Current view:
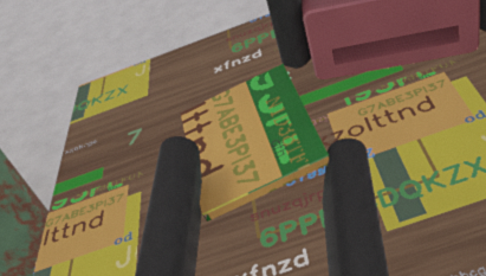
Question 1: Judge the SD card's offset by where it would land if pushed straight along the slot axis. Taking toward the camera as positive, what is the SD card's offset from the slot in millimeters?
-3.1 mm

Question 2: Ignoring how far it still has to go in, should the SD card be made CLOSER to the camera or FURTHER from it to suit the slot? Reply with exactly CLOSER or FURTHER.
CLOSER

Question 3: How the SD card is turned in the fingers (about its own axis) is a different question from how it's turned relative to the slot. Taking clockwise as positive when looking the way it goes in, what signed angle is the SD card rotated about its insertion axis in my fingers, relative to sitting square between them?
-23.0°

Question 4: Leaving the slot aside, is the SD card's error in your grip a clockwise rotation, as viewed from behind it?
No

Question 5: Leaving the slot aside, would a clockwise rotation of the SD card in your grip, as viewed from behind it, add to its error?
No

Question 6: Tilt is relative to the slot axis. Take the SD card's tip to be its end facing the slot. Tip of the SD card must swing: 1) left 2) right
2

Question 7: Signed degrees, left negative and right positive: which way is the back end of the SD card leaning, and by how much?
+12.9°

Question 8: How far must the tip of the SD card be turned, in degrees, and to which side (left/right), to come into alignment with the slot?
12.9 degrees, right

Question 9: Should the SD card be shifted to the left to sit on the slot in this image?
No

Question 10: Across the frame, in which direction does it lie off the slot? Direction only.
left

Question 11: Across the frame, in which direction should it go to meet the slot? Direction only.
right

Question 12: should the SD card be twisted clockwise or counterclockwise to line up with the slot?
clockwise

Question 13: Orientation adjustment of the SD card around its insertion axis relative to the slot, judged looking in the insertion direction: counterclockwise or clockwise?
clockwise

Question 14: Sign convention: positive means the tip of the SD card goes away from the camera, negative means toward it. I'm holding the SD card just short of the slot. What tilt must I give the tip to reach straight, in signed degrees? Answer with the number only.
-4.9

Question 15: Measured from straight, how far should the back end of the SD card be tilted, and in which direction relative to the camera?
4.9°, away from the camera
